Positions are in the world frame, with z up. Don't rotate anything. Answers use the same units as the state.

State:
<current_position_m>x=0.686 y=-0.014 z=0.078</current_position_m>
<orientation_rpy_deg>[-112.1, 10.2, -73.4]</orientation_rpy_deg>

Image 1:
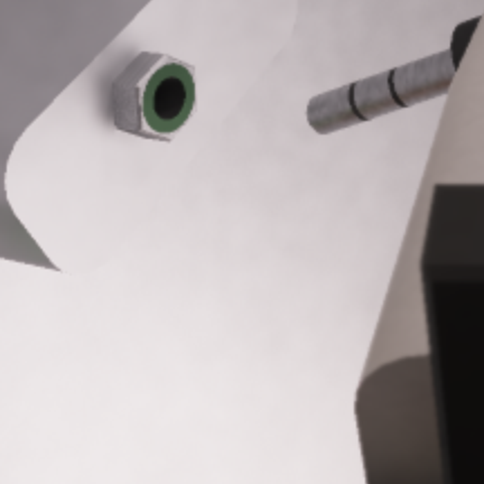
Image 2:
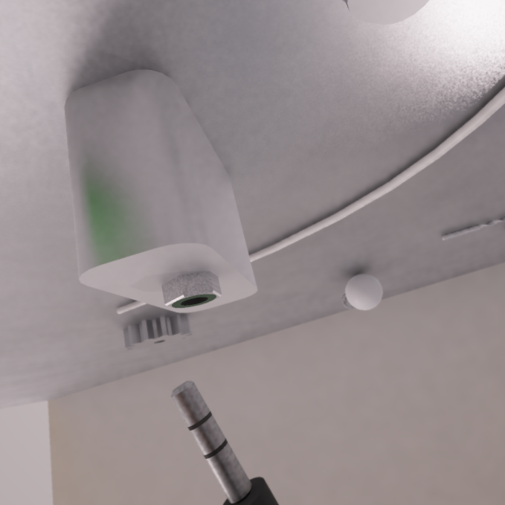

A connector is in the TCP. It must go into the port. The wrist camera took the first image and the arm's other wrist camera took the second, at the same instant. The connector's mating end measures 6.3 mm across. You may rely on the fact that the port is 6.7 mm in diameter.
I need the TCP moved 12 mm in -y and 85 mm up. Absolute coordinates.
x=0.686 y=-0.026 z=0.163
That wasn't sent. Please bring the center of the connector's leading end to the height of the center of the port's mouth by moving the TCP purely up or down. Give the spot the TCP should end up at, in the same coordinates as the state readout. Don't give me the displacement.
x=0.686 y=-0.014 z=0.060
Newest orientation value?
[-112.1, 10.2, -73.4]
